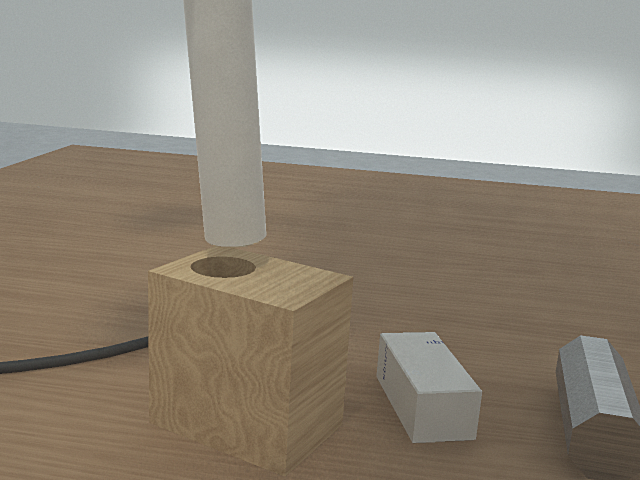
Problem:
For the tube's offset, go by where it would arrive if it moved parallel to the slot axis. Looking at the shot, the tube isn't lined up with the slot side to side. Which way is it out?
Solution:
Right
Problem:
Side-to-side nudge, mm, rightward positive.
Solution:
-4.6 mm
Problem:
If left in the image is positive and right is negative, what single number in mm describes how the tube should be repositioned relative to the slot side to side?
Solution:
+4.6 mm
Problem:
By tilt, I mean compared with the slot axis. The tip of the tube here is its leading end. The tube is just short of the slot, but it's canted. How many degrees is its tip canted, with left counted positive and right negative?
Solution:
-6°
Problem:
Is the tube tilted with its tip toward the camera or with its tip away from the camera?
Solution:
It's tilted 3° with its tip away from the camera.
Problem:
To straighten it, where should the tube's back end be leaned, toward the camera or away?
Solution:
It should be leaned away from the camera.
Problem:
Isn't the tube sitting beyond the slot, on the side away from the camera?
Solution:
Yes
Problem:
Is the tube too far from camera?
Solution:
Yes
